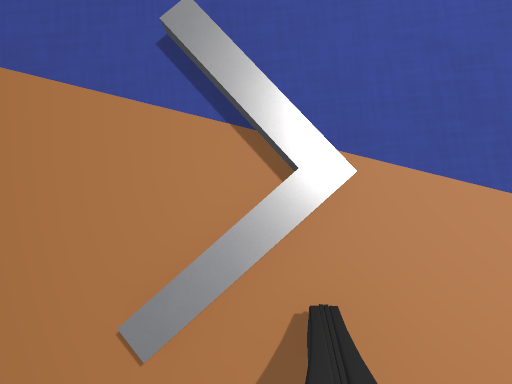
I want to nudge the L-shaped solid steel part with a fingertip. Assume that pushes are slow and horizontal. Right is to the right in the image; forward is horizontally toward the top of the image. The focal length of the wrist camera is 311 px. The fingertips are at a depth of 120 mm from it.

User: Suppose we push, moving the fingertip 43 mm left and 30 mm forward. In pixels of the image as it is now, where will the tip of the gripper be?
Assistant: (212, 240)

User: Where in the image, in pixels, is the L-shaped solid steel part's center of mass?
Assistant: (241, 171)

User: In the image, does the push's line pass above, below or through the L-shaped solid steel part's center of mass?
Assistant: Below it

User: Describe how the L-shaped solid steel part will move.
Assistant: It slides, and turns clockwise by about 15° (seen from above).

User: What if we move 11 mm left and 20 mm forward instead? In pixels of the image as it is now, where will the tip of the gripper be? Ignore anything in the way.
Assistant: (292, 268)
